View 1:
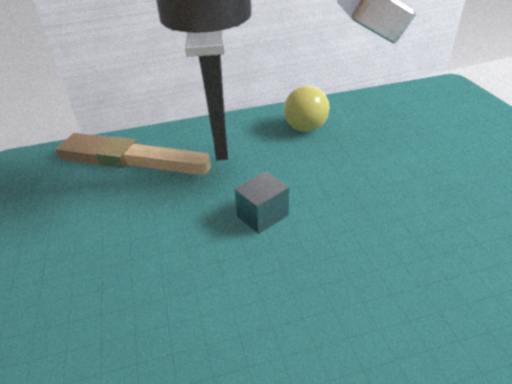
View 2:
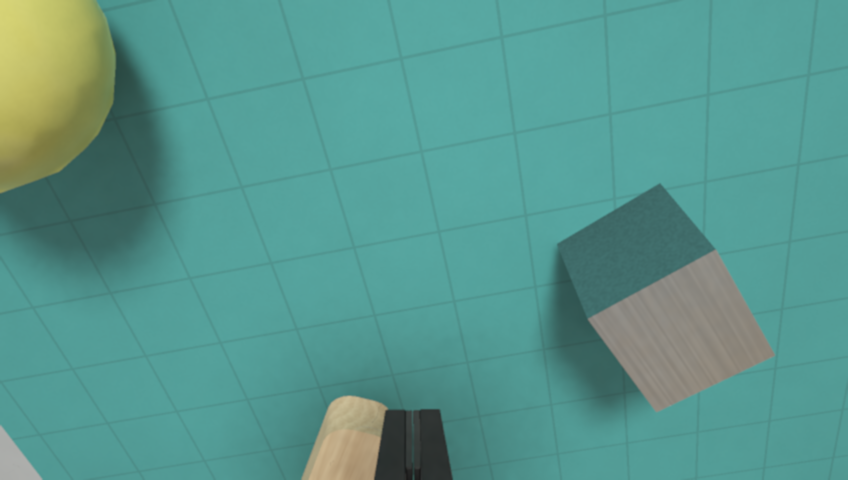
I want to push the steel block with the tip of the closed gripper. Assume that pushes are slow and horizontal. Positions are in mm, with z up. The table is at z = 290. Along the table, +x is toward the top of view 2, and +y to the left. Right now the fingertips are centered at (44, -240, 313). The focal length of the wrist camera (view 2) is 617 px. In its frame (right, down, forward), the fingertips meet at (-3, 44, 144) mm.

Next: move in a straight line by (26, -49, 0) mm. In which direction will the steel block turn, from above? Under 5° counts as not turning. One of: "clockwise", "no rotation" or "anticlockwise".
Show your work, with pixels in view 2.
The push goes from (412, 425) to (640, 333).
In view 2, it goes mostly right.
The center of mass is at (658, 295). Projected to the push's height, it's at (672, 318).
The push's line passes through the center of mass.
Pushing right, through the center of mass, slides it with almost no turn.
Answer: no rotation

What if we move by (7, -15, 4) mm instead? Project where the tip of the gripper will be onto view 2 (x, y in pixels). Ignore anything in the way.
(477, 414)

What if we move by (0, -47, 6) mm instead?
(619, 442)
